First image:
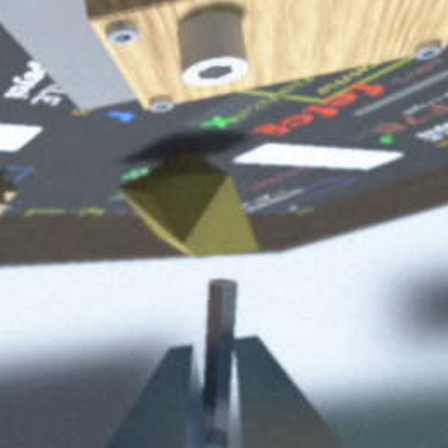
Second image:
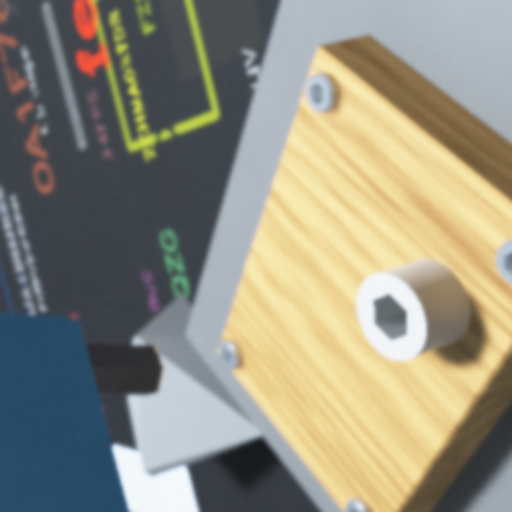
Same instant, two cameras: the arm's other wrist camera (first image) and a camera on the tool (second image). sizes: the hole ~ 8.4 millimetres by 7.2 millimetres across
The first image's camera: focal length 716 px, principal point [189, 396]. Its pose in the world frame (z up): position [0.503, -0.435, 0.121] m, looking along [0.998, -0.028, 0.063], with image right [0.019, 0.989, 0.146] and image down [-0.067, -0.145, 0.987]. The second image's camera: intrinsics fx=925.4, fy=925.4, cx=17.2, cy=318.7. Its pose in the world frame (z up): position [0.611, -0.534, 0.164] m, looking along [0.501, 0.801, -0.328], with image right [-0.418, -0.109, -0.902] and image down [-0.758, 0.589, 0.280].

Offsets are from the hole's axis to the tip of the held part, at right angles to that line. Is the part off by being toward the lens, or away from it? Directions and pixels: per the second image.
Toward the lens, 3.0 mm.

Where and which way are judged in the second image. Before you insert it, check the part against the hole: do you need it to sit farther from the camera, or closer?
Farther

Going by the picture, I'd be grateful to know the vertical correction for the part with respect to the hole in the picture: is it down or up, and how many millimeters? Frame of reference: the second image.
Down, 4.3 mm

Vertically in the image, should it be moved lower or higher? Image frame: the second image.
Lower
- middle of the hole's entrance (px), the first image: [215, 72]
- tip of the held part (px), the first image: [223, 280]
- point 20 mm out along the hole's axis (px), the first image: [228, 167]
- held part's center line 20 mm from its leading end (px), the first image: [218, 368]
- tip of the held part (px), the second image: [152, 370]
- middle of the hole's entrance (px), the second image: [390, 317]
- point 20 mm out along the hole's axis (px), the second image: [287, 354]
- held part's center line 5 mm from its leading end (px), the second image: [120, 370]
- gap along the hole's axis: 43.5 mm
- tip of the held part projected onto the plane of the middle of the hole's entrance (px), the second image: [392, 287]
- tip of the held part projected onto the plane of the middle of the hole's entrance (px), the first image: [194, 80]

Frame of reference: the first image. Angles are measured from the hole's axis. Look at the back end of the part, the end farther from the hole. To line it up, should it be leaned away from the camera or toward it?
Toward it
